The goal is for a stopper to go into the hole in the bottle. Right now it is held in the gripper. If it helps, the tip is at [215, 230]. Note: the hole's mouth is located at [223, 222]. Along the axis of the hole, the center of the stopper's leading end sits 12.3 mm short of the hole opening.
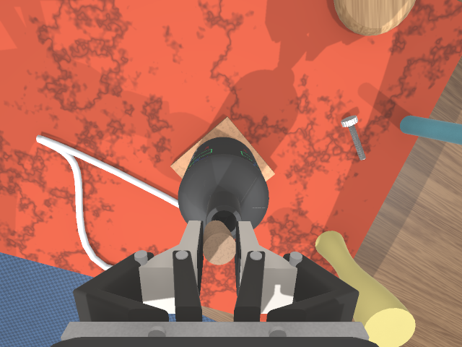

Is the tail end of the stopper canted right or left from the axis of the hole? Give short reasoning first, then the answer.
Tip at [215, 230]
20 mm back along its center line: [219, 246]
If it were straight, that would be at [214, 250]
The difference has a component of 4.7 px right
At about 2.09 px/mm, that's 4.7 / 2.09 = 2.2 mm
Its tail end leans asin(2.2 / 20) = 6° that way, so its tip points left
Answer: right

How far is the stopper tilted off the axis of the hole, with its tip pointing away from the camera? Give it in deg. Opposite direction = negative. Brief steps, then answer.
Tip at [215, 230]
20 mm back along its center line: [219, 246]
If it were straight, that would be at [214, 250]
The difference has a component of 4.3 px towards the camera
At about 1.84 px/mm, that's 4.3 / 1.84 = 2.3 mm
Its tail end leans asin(2.3 / 20) = 7° that way, so its tip points away from the camera
Answer: +7

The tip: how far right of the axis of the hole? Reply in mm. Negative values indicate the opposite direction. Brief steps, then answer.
Tip at [215, 230], hole at [223, 222]
Gap along the axis ≈ 12.3 mm
Pushed straight in, it lands at [215, 220]
Its miss has a component of 8.1 px left
Scale that way ≈ 1.69 px/mm
Offset = 8.1 / 1.69 = 4.8 mm
Answer: -4.8

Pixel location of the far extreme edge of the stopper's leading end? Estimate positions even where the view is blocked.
[215, 241]

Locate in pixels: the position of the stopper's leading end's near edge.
[215, 220]

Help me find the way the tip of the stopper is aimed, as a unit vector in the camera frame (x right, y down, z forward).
[-0.14, -0.17, 0.98]

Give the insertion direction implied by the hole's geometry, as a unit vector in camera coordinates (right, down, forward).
[-0.03, -0.28, 0.96]

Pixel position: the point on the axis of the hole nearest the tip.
[224, 232]
